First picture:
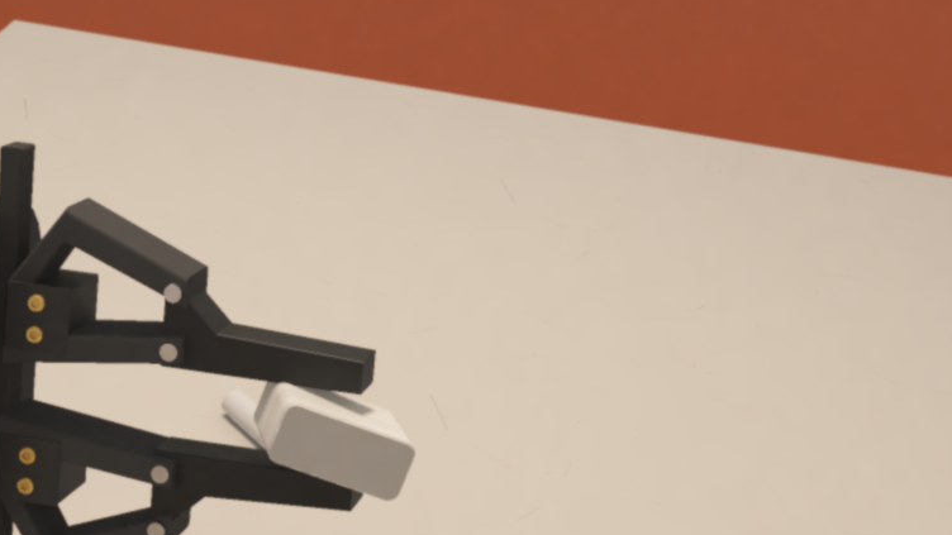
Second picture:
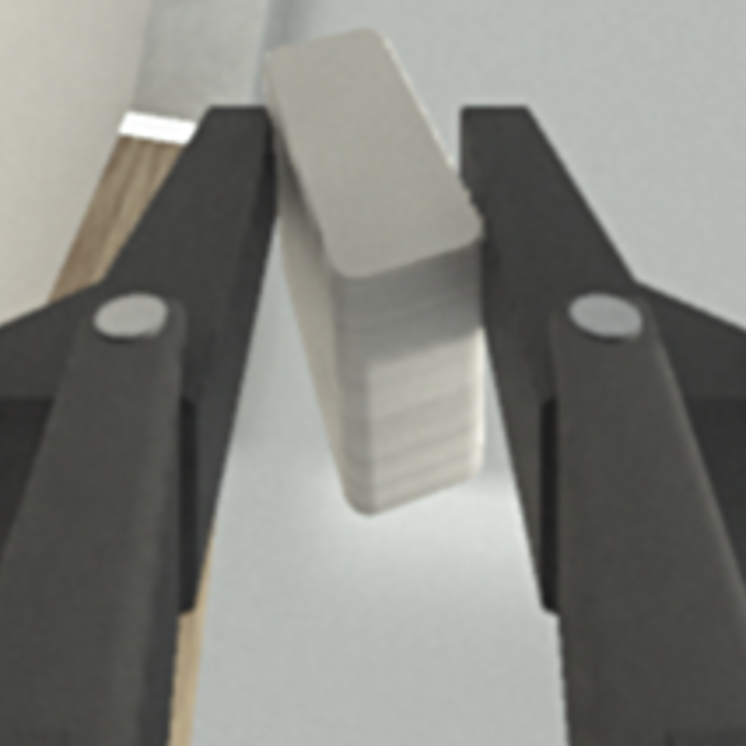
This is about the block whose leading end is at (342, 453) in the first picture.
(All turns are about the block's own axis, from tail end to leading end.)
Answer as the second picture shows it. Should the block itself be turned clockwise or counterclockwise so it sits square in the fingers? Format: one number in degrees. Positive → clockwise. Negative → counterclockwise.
18
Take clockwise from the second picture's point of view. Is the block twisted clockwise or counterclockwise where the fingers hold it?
Counterclockwise
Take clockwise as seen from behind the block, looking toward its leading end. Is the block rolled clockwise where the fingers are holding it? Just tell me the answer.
No
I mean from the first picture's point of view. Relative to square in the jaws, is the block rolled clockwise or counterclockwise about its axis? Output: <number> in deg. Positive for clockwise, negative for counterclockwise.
18
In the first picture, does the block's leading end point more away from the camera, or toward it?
Toward
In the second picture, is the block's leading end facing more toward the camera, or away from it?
Away
